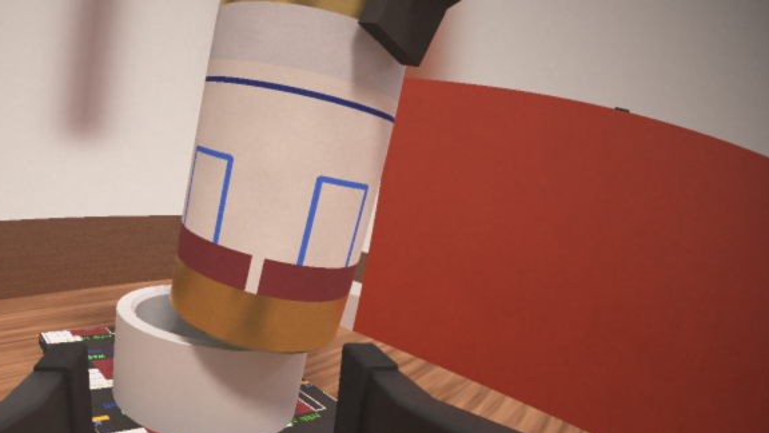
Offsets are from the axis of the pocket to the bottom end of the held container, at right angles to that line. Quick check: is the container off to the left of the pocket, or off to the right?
It's off to the right.

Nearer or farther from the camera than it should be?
nearer

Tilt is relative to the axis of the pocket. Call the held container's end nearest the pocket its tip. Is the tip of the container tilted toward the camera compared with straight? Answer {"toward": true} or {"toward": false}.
{"toward": false}

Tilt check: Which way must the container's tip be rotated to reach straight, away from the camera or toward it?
The tip must be rotated 5.3° toward the camera.

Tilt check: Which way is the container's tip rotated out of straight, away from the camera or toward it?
The tip is rotated 5.3° away from the camera.

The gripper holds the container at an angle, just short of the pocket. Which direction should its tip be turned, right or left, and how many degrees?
Right, 3.9 degrees

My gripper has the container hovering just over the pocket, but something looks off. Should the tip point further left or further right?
Further right.

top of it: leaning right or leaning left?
right
